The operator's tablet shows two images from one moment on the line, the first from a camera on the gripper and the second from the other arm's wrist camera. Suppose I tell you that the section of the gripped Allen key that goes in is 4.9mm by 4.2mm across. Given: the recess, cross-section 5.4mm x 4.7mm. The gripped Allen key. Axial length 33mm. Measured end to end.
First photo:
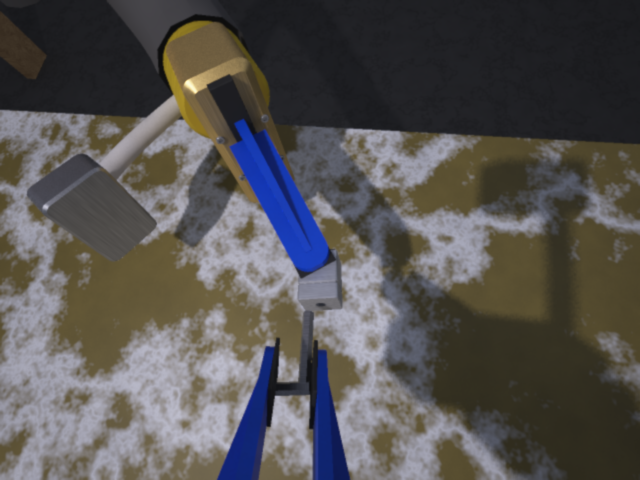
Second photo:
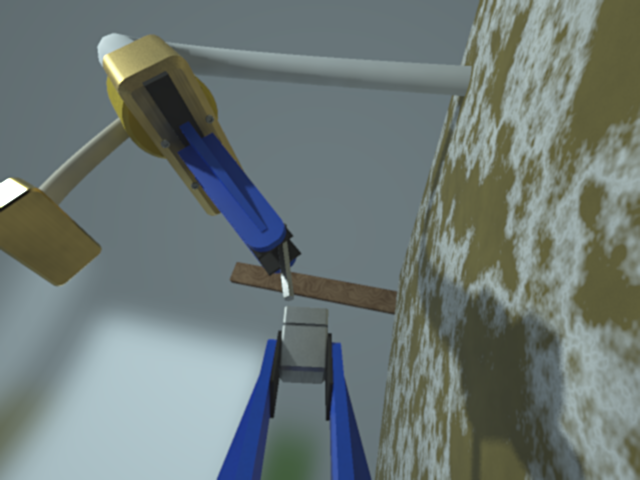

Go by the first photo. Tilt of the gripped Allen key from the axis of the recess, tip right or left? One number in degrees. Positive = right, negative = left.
2
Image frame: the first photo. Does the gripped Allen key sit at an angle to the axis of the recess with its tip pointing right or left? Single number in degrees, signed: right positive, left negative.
2
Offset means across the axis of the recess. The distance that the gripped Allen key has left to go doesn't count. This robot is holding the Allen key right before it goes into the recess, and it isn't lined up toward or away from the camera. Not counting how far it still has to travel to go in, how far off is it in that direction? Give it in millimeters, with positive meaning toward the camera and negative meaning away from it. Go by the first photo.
+7 mm
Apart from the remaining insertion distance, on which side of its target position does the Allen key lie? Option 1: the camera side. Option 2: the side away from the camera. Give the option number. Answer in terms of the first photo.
1
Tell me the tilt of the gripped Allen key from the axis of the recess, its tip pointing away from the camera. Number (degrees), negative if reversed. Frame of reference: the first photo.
11
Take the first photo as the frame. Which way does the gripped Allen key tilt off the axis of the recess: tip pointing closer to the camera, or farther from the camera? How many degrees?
Farther, 11 deg
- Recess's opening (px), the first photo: (320, 304)
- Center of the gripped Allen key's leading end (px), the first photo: (308, 312)
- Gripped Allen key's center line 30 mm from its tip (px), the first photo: (303, 386)
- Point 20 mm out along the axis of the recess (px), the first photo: (320, 350)
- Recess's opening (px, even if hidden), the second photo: (306, 316)
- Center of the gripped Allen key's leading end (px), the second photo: (289, 298)
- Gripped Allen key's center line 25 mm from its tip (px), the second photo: (283, 250)
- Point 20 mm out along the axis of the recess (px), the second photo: (308, 275)
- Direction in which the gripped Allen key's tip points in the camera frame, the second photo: [0.17, 0.77, -0.61]
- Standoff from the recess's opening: 6 mm
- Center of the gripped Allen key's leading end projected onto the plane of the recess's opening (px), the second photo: (287, 311)
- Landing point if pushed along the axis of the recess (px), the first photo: (308, 299)
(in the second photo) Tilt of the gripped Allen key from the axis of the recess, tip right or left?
Right
